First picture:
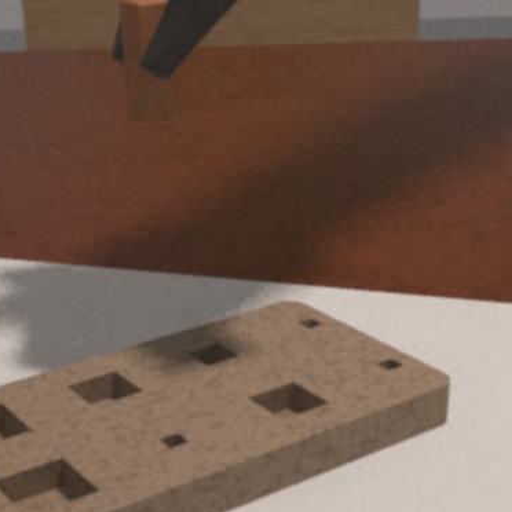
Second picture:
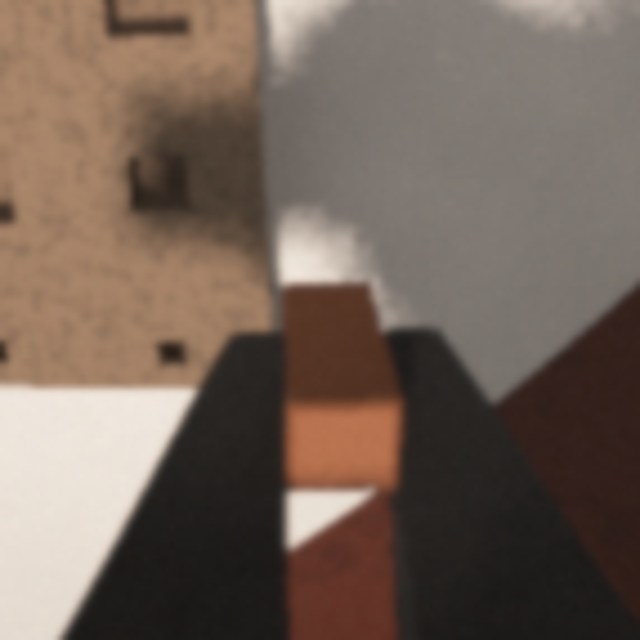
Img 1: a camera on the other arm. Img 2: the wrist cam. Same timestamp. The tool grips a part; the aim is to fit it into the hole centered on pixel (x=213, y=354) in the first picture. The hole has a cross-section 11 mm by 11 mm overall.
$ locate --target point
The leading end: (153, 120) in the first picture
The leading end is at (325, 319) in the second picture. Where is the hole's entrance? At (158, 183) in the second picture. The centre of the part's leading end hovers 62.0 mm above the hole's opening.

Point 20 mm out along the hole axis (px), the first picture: (210, 289)
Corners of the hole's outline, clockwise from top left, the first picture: (186, 352), (218, 343), (239, 355), (207, 366)
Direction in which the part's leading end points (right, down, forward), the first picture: [0.03, 0.88, 0.48]
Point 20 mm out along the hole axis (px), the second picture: (146, 217)
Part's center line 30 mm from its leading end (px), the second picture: (342, 441)
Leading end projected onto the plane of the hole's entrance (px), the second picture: (305, 180)
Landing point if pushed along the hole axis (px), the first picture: (164, 323)

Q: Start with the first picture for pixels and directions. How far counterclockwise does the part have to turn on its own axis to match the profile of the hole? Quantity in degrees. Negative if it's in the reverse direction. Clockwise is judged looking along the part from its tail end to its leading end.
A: 3

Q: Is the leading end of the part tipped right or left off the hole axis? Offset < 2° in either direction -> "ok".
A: ok

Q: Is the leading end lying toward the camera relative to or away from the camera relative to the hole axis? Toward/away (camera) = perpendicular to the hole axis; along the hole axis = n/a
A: Away

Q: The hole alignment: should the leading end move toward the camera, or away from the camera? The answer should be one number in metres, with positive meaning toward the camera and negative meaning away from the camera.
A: 0.0234

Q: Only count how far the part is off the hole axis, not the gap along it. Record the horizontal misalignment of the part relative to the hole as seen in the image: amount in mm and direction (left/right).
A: 13.9 mm left

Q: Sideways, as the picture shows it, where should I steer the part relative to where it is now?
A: Further right

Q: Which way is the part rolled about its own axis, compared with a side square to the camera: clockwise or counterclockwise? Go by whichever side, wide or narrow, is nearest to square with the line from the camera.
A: Counterclockwise

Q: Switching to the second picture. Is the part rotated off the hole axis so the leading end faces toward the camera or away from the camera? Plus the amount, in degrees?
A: 0°
